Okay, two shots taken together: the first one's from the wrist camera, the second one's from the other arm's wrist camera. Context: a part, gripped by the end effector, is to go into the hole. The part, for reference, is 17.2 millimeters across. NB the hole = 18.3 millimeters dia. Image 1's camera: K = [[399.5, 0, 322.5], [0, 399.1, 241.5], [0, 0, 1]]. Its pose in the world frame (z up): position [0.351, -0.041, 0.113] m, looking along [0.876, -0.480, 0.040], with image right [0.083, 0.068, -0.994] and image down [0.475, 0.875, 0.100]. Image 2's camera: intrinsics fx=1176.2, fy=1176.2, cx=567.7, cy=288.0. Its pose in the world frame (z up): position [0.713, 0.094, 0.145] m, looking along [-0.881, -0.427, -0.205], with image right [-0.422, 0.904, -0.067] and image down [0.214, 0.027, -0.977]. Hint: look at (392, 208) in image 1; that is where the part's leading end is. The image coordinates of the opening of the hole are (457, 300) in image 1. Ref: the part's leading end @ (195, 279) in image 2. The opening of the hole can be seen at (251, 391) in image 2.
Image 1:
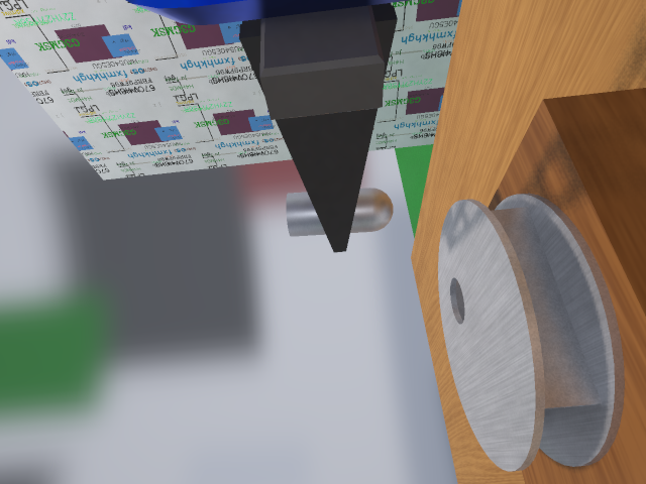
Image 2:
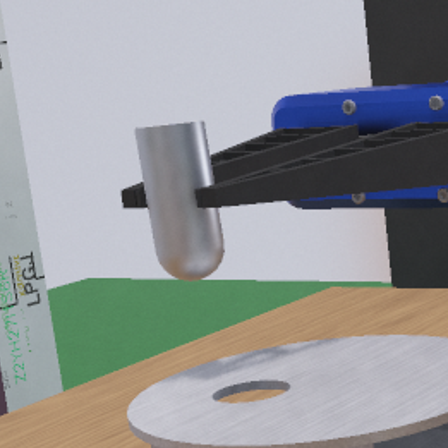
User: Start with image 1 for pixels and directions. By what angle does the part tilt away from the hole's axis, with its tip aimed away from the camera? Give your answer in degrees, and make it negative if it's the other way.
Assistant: -1
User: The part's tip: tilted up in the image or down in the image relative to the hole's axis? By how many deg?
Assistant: 2° down
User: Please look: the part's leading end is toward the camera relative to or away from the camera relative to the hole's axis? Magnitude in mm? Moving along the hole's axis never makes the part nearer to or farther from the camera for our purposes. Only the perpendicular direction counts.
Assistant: 4.9 mm toward
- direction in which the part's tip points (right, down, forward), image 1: [1.00, -0.06, -0.06]
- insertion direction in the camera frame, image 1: [0.99, -0.10, -0.04]
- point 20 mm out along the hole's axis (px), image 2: (241, 309)
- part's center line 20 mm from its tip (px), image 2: (182, 203)
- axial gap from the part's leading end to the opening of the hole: 21.8 mm
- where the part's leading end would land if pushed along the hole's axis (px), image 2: (206, 360)
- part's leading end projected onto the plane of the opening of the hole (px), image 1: (449, 202)
